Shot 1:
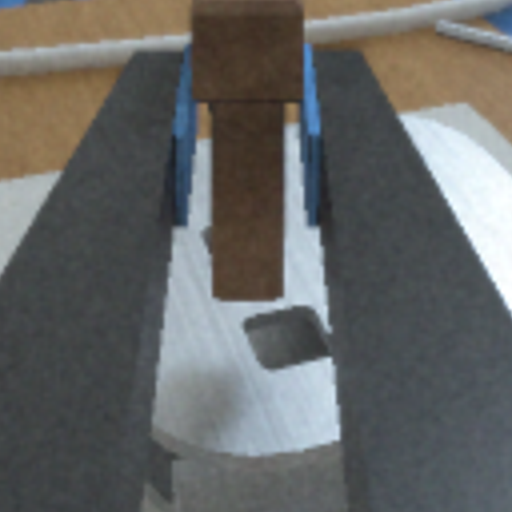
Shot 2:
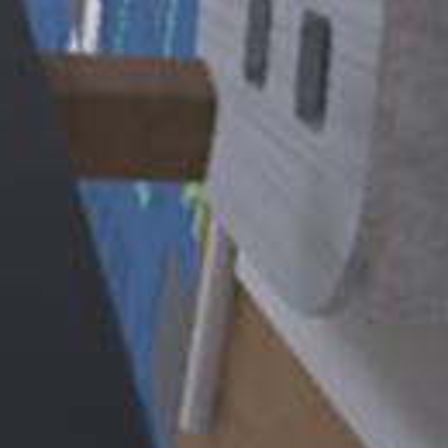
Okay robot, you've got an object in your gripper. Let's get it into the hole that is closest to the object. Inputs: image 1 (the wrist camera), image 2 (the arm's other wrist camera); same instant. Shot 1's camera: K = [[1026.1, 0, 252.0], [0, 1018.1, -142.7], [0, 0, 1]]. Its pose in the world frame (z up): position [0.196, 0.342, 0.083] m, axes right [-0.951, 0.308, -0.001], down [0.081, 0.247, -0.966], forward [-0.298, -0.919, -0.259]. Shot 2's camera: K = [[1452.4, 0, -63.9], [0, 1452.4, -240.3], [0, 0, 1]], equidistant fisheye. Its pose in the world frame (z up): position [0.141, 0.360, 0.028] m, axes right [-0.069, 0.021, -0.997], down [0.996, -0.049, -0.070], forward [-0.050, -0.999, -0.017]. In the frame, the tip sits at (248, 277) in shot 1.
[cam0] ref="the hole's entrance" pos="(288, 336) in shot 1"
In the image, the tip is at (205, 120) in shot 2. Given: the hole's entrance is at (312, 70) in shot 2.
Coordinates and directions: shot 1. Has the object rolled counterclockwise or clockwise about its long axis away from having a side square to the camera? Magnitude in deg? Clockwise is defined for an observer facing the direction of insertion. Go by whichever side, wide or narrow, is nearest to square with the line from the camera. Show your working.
Across its tip, its midline runs from (212, 277) to (283, 277)
Square to the camera, that would run from (212, 278) to (283, 277)
So it's rolled about 0°
So: 0 deg
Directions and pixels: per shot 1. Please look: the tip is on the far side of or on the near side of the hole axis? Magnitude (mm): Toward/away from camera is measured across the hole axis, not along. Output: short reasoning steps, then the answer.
Shot 1: tip at (248, 277), hole at (288, 336)
Shot 2: tip at (205, 120), hole at (312, 70)
Let g be the gap along the axis, d the offset away from shot 1's camera, and s the offset to the right in shot 1
s ≈ -4.9 mm
In shot 1 it looks 6.3 mm out along the axis: 0.76 g + 0.65 d + 0.01 s = 6.3
In shot 2 it looks 8.9 mm out along the axis: 0.96 g + 0.25 d - 0.13 s = 8.9
Solving: g = 8.7 mm, d = -0.4 mm
So: 0.4 mm to the near side
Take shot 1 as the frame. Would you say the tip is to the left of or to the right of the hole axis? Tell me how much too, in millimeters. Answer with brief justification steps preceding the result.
Tip at (248, 277), hole at (288, 336)
Gap along the axis ≈ 8.7 mm
Pushed straight in, it lands at (248, 338)
Its miss has a component of 40.1 px left
Scale that way ≈ 8.13 px/mm
Offset = 40.1 / 8.13 = 4.9 mm
So: 4.9 mm left
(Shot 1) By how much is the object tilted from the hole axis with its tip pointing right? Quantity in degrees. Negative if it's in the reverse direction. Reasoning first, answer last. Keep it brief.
Tip at (248, 277)
30 mm back along its center line: (247, 52)
If it were straight, that would be at (247, 52)
The difference has a component of 0.0 px right
At about 8.84 px/mm, that's 0.0 / 8.84 = 0.0 mm
Its tail end leans asin(0.0 / 30) = 0° that way
So: 0
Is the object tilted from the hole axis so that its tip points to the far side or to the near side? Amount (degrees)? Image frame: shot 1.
0 deg
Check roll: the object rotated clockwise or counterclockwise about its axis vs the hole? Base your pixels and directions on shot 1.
clockwise
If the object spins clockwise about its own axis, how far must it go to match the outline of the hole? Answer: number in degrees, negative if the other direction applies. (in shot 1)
-18
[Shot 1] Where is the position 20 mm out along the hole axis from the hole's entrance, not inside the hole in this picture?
(289, 194)
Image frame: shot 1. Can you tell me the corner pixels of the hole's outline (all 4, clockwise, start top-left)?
(238, 318), (311, 302), (340, 354), (263, 373)
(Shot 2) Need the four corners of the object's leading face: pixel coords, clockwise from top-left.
(204, 52), (221, 100), (205, 190), (190, 139)
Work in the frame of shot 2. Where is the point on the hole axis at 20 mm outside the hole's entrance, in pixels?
(78, 61)
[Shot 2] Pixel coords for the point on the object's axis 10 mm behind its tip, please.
(88, 115)
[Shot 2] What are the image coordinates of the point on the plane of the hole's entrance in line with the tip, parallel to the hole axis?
(303, 123)
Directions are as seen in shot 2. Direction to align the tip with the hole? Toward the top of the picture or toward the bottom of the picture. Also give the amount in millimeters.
4.5 mm up
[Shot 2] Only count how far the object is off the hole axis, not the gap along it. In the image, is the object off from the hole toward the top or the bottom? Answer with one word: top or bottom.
bottom
